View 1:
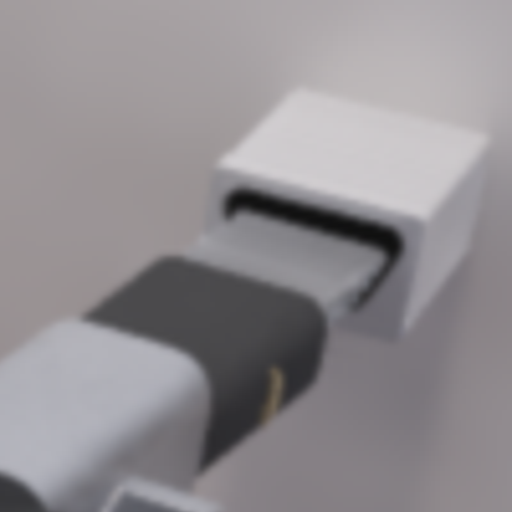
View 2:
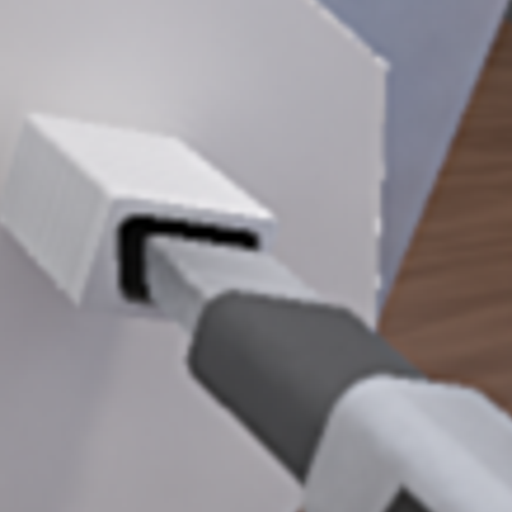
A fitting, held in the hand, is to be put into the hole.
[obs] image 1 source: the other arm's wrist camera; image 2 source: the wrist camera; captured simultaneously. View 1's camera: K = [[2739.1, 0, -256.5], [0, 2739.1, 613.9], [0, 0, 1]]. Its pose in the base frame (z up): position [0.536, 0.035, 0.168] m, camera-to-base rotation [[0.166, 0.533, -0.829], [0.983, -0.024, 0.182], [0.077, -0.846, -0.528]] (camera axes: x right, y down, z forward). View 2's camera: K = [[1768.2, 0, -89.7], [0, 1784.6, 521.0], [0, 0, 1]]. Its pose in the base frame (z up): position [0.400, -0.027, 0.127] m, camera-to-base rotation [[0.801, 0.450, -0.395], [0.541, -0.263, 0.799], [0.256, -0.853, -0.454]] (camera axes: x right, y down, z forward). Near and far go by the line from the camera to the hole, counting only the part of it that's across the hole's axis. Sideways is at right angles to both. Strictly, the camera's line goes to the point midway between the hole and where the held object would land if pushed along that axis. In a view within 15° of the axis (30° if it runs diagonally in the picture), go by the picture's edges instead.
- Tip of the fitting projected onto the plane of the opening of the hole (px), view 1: (315, 255)
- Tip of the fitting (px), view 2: (199, 275)
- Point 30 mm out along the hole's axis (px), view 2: (350, 424)
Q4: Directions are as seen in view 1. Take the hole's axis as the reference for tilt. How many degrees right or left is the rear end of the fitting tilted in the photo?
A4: 4° left.
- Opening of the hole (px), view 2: (180, 264)
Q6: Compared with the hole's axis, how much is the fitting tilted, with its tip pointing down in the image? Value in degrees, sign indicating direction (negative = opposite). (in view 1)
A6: 3
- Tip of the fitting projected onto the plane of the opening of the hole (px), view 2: (187, 264)
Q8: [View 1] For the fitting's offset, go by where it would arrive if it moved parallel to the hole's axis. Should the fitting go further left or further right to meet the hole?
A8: left
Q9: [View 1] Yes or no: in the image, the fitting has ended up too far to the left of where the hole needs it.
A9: No
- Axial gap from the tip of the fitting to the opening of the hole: 2.3 mm
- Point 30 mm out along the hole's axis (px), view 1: (180, 395)
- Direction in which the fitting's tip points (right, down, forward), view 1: [0.52, -0.38, 0.76]
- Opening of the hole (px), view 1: (306, 254)
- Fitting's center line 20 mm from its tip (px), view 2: (297, 366)
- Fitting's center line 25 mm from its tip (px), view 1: (181, 363)
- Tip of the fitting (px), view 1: (306, 265)
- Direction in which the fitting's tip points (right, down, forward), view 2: [-0.25, -0.48, 0.84]
